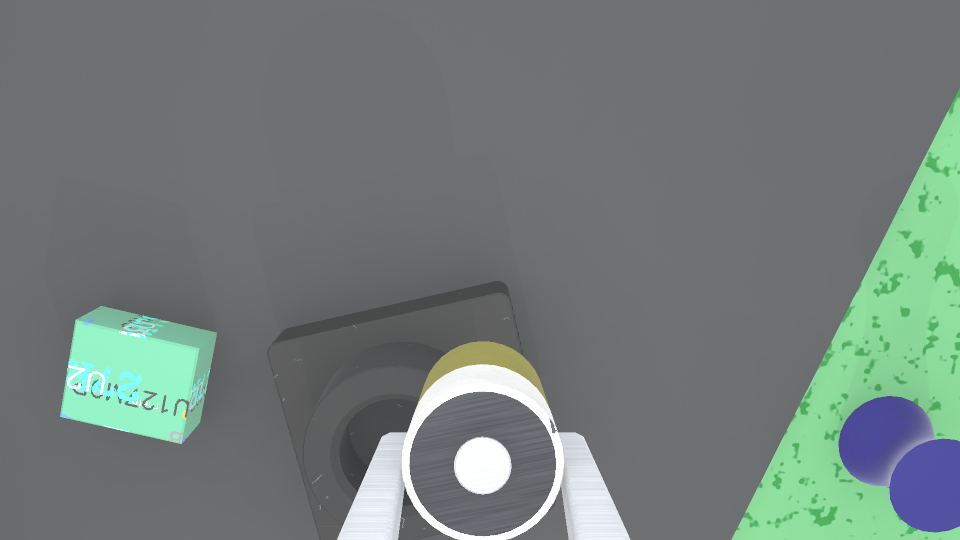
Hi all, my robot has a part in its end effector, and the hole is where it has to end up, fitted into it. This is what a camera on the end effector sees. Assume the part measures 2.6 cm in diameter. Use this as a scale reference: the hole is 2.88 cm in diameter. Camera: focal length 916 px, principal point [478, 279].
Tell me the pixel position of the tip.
[482, 401]
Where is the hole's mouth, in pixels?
[395, 456]
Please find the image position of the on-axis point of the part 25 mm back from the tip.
[482, 428]
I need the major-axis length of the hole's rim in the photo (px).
115
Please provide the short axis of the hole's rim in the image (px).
108
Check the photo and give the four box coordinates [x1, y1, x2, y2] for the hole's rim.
[338, 401, 452, 509]
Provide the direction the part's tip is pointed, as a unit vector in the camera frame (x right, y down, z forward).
[0.01, -0.07, 1.00]
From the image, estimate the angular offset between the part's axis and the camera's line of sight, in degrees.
11
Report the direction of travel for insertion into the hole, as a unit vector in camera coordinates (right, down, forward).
[0.00, -0.19, 0.98]
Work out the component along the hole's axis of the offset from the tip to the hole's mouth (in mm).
29.2
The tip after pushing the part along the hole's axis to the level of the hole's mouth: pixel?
[482, 363]
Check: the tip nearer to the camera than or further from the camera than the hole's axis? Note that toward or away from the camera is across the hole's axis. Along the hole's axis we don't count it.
Nearer
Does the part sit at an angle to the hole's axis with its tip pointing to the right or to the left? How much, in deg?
1° right
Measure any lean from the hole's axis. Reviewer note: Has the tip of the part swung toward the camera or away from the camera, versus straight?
The tip has swung 7° away from the camera.
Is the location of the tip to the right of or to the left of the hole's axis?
Right
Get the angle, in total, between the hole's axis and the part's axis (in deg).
7
